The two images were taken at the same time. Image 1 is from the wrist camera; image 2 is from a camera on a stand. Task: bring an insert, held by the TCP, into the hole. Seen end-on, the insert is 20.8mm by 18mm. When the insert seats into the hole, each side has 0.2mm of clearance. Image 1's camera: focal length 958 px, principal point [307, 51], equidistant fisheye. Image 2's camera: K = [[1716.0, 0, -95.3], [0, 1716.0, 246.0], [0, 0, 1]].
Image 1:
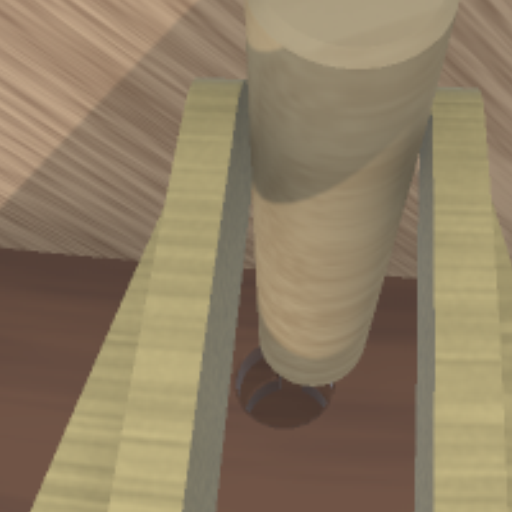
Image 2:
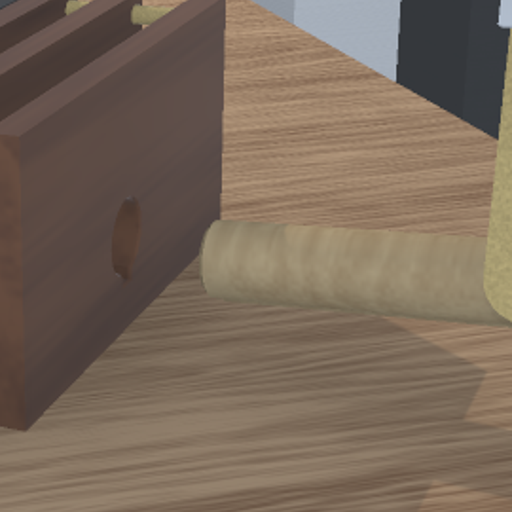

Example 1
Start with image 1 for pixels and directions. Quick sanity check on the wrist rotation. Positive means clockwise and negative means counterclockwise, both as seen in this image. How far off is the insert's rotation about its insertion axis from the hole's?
-26°
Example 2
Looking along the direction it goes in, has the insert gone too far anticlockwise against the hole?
Yes
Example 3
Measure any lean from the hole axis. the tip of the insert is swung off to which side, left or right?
left
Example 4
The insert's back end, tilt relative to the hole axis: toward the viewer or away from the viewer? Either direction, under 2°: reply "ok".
toward
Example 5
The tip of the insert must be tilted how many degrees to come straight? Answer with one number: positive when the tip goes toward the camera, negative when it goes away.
+5°
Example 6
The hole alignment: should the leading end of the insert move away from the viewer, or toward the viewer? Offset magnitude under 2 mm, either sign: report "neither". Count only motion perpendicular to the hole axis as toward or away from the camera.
neither
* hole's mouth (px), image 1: [284, 381]
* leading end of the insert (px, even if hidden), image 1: [312, 337]
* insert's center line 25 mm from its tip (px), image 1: [318, 286]
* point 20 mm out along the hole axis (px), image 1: [281, 342]
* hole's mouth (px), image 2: [126, 236]
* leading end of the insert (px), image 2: [211, 258]
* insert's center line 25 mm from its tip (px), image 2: [318, 266]
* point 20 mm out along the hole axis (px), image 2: [207, 247]
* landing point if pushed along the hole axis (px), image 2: [118, 244]
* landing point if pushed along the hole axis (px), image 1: [312, 382]
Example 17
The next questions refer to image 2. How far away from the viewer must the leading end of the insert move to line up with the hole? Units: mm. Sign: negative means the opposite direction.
4.8
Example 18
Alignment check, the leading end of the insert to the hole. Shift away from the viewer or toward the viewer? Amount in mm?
4.8 mm away
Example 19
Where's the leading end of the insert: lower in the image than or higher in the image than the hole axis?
lower
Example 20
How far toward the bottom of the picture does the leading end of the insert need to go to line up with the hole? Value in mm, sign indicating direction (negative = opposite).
-2.2
